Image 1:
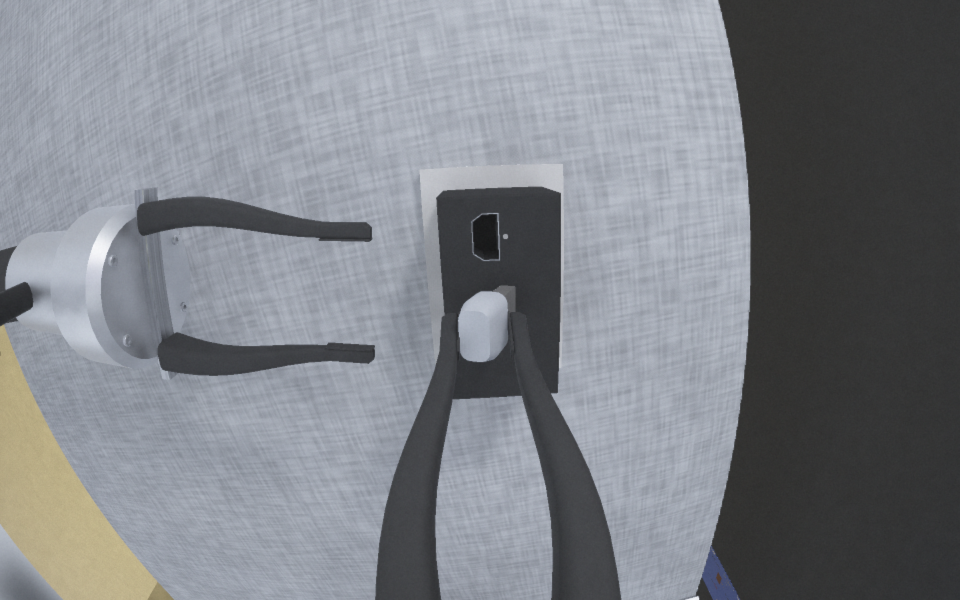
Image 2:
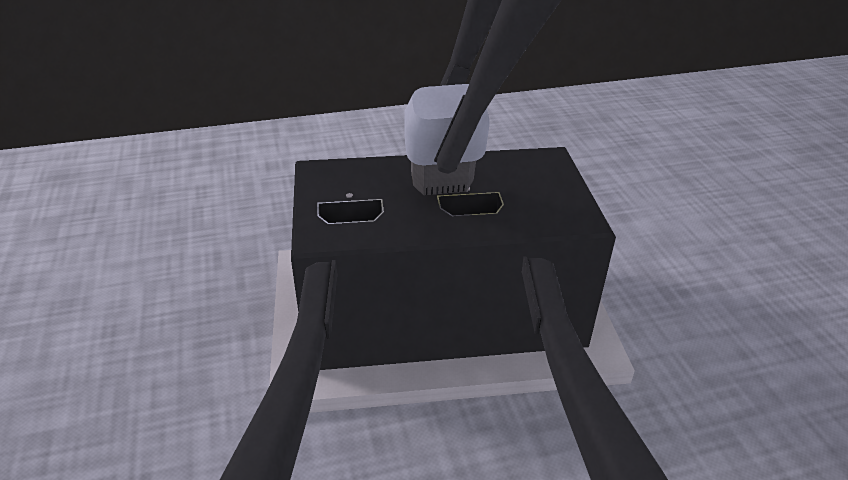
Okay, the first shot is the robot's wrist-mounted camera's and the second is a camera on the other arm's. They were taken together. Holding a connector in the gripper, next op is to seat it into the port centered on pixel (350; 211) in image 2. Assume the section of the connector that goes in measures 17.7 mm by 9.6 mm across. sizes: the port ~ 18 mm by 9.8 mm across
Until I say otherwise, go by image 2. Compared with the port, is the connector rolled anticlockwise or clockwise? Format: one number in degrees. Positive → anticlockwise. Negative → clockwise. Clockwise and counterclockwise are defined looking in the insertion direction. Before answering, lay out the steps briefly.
Across its tip, its midline runs from x=412, y=183 to x=473, y=177
Matched to the port, that would run from x=412, y=183 to x=473, y=177
So it's rolled about 0°
Answer: 0
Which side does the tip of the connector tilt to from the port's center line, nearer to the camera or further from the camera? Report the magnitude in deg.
21° further
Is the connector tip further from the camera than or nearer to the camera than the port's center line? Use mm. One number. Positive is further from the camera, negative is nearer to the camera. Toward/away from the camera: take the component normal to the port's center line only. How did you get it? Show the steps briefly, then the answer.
Tip at x=442, y=180, port at x=350, y=211
Gap along the axis ≈ 4.9 mm
Pushed straight in, it lands at x=442, y=194
Its miss has a component of 16.4 px further from the camera
Scale that way ≈ 2.0 px/mm
Offset = 16.4 / 2.0 = 8.2 mm
Answer: 8.2
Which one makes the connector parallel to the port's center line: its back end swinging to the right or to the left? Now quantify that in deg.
1° right
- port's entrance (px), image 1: x=485, y=237
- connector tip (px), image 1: x=503, y=307
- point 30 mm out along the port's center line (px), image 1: x=489, y=253
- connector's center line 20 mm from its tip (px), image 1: x=487, y=323
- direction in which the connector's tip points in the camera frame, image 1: [0.34, -0.27, 0.90]
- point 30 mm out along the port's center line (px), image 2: x=344, y=117
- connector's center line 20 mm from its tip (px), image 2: x=445, y=136
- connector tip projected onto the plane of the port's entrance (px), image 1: x=502, y=303
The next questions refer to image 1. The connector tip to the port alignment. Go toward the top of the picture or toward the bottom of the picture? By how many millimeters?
27.0 mm up
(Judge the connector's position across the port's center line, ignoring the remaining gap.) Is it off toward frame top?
No
